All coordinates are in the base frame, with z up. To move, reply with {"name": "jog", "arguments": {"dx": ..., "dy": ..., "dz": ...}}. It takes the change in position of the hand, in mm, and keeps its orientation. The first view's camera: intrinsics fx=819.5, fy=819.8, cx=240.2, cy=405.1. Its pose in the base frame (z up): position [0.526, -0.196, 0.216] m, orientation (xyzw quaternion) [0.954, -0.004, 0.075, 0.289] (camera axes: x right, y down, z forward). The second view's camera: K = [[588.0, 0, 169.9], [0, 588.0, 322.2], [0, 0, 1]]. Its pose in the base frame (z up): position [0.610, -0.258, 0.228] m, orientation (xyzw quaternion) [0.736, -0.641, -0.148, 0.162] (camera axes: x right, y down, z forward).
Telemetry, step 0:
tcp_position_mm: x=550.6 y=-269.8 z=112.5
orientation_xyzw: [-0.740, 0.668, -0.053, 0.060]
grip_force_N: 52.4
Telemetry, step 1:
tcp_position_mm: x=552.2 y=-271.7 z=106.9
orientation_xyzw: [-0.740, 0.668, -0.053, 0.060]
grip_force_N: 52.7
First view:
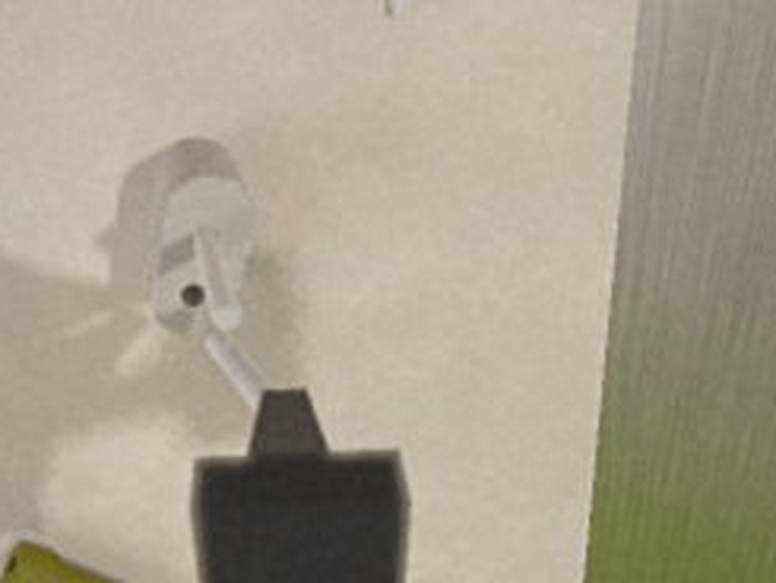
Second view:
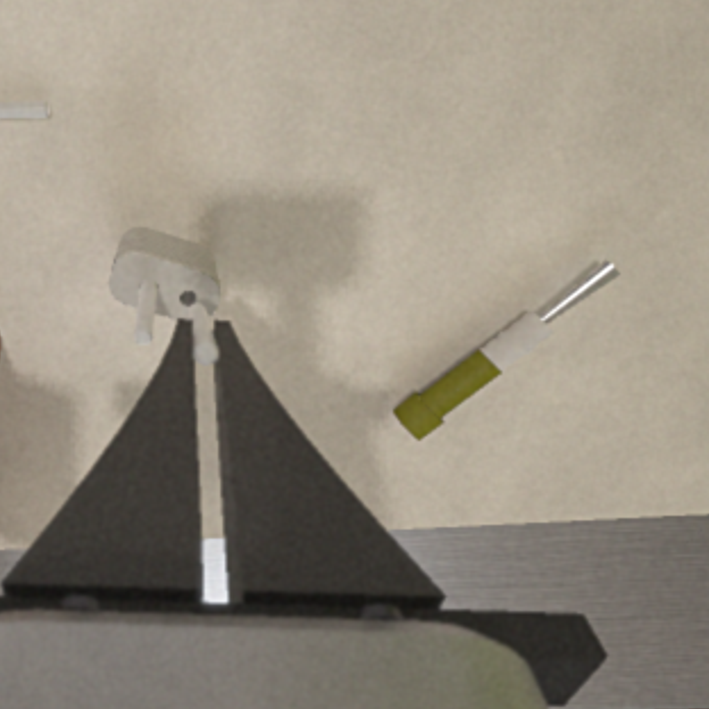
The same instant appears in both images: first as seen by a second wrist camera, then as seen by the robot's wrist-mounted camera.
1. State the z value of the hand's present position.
106.9
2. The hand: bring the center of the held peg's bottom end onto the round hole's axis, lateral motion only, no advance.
{"name": "jog", "arguments": {"dx": -3.0, "dy": 1.8, "dz": 0.0}}
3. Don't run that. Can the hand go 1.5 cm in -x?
{"name": "jog", "arguments": {"dx": -15.0, "dy": 0.0, "dz": 0.0}}
